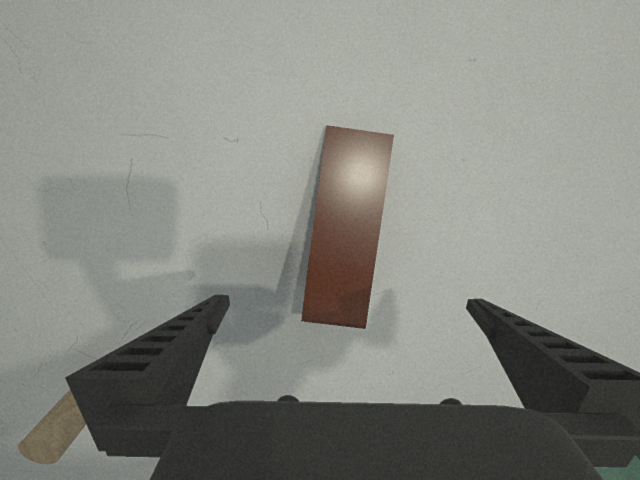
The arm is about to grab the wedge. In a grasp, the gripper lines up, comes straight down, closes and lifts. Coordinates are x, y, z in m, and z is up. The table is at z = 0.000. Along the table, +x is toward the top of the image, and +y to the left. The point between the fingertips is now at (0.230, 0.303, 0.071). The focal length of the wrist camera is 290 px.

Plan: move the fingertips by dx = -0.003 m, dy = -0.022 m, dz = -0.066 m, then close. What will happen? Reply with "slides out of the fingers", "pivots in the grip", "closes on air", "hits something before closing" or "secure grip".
secure grip

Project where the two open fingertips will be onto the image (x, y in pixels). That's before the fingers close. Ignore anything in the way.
(298, 242) and (453, 244)

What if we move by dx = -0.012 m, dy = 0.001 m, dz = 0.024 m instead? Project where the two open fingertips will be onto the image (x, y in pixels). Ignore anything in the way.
(208, 370) and (486, 375)

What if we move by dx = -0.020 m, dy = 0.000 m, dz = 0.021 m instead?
(219, 380) and (481, 385)
